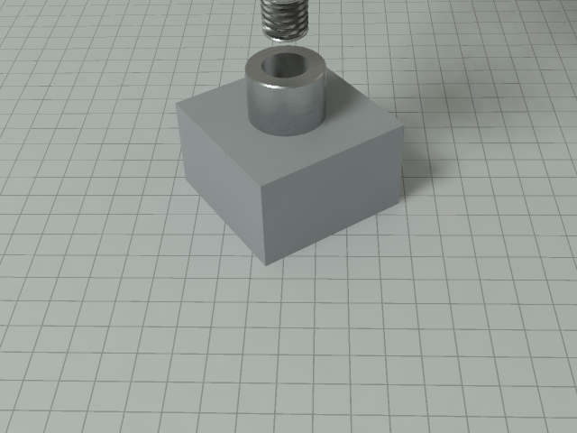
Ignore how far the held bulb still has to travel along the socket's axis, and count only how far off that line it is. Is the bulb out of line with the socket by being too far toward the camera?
No
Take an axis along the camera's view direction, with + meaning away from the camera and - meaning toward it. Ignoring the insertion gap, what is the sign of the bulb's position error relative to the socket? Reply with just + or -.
+
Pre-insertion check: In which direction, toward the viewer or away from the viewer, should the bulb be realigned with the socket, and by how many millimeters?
Toward the viewer, 1 mm
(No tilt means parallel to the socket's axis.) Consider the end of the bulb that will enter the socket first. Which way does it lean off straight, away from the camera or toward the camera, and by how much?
Away from the camera, 5°
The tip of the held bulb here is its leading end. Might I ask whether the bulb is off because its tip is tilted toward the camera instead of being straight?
No
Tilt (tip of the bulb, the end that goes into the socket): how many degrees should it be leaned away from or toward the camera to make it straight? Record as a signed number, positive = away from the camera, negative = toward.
-5°
